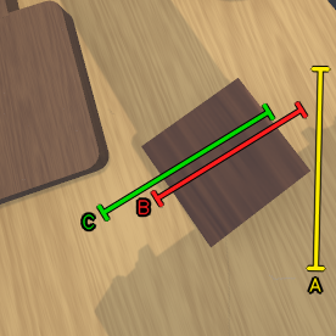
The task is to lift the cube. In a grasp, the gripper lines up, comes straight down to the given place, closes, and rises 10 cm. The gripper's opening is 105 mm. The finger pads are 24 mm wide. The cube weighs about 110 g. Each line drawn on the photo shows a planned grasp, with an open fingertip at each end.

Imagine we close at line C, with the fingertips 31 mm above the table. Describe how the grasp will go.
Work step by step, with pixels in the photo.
Open fingertips: (103, 212) and (268, 111)
Way in: clear.
The fingers overlap it by 26 mm from their tips.
Width at the pads: 58 mm
Once gripped, the pads press on it head-on.
Weight: about 110 g
Center of mass: (230, 163), 13 mm horizontally from the middle of where it's gripped
The pads can hold that.
Answer: It's held firmly, and lifts cleanly.
